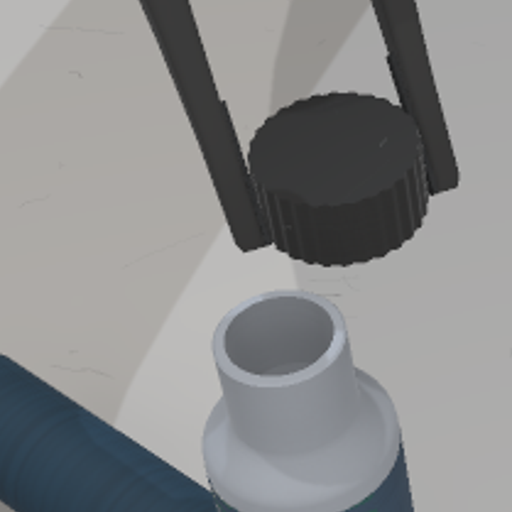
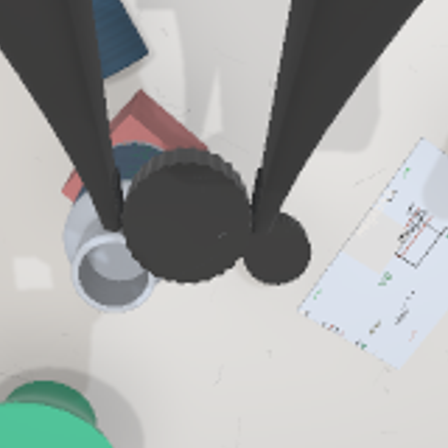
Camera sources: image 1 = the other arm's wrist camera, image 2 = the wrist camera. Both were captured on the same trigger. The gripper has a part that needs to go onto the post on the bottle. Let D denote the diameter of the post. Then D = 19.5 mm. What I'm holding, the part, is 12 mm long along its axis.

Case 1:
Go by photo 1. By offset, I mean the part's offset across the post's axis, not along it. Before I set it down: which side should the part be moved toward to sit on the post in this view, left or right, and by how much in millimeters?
Left, 13.0 millimeters
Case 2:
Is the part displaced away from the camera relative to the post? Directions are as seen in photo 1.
Yes
